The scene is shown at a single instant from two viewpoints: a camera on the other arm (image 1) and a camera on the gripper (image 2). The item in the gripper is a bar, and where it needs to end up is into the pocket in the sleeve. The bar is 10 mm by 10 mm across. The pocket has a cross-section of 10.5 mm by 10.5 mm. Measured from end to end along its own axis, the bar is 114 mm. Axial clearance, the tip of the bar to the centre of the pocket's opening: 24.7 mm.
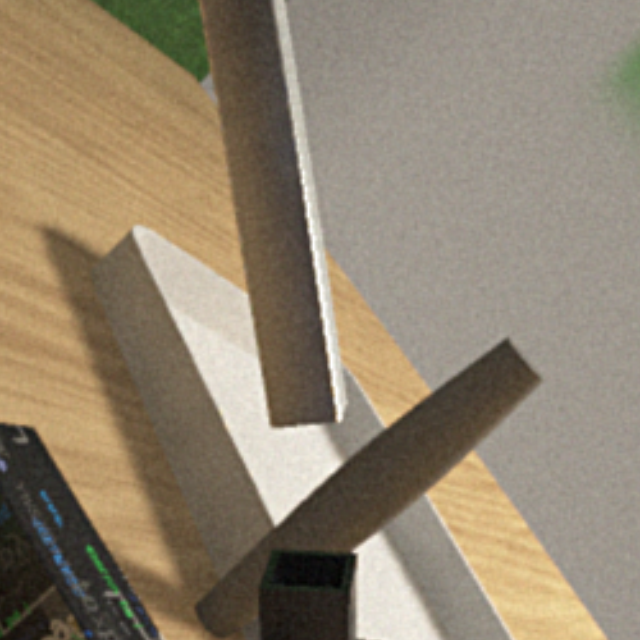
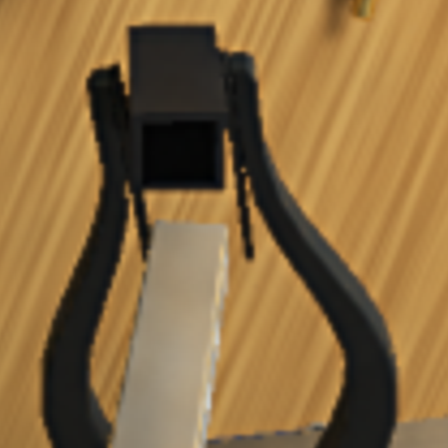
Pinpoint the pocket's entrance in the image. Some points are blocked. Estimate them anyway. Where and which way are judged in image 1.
[309, 570]
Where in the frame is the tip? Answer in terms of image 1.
[309, 415]
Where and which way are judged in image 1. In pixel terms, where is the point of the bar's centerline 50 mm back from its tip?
[252, 61]
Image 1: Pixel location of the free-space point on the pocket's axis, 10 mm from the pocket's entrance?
[309, 509]
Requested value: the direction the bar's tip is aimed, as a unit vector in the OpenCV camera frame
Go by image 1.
[0.16, 0.95, 0.27]
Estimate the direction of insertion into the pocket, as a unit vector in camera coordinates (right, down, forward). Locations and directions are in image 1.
[0.03, 0.94, 0.33]
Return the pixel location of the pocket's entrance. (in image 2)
[179, 153]
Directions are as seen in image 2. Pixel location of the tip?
[189, 254]
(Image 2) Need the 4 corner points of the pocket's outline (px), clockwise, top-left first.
[142, 121], [217, 121], [215, 183], [142, 184]
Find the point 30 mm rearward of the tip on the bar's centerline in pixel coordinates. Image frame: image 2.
[167, 393]
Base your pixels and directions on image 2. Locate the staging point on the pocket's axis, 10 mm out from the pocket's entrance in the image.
[183, 191]
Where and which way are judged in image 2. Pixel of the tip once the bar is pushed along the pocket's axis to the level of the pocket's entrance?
[180, 153]
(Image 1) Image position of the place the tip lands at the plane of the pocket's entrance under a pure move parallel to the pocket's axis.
[310, 570]
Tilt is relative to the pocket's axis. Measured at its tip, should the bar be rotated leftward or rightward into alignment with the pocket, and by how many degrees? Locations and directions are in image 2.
Leftward, 8°
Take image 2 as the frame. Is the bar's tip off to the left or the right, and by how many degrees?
The right, 8°
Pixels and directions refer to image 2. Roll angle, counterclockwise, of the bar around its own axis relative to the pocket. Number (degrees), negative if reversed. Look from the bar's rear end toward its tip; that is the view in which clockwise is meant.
0
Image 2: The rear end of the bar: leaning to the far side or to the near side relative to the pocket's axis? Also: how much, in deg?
Near side, 3°
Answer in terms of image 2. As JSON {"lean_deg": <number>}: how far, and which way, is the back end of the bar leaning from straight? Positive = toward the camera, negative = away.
{"lean_deg": 3}
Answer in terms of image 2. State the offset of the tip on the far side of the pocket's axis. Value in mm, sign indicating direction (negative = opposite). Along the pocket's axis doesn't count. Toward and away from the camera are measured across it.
0.1
